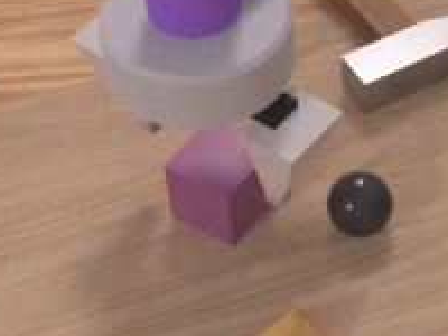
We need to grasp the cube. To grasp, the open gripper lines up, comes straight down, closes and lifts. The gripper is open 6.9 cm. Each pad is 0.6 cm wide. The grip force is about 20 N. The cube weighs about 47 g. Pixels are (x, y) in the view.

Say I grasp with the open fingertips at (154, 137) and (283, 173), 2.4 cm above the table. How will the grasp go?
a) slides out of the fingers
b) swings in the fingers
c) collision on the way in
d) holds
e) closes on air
d
